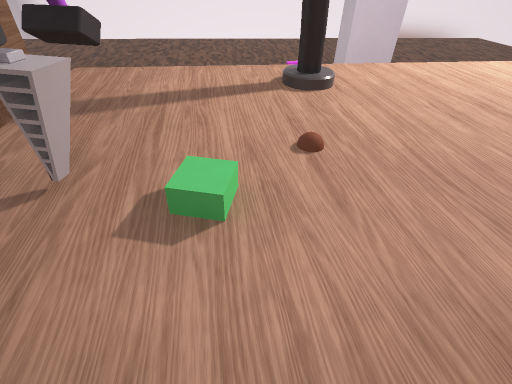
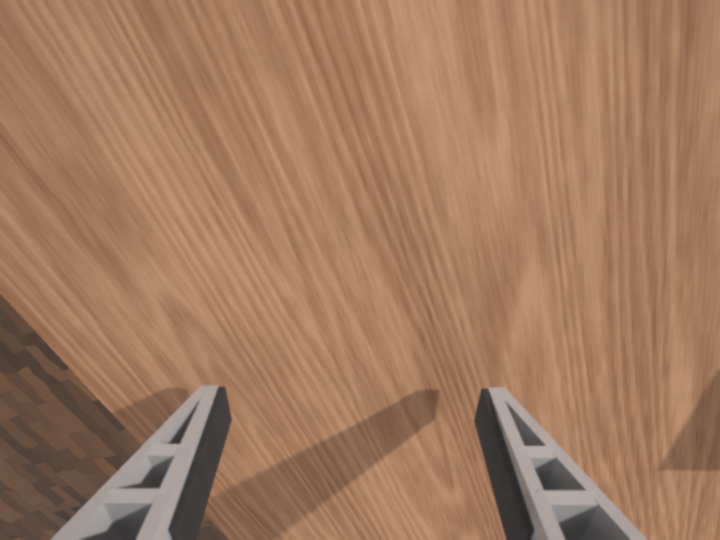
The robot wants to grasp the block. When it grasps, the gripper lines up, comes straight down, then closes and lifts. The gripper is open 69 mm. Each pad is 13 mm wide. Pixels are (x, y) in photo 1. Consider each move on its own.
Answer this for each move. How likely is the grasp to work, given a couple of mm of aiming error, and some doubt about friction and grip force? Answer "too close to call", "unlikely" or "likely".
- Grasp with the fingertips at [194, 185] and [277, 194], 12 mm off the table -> unlikely
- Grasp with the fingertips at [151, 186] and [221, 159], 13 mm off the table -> unlikely
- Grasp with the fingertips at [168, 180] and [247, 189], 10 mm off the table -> likely
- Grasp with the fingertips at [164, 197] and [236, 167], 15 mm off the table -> too close to call
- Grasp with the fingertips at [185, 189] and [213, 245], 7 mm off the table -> unlikely
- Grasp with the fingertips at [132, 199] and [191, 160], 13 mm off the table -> unlikely
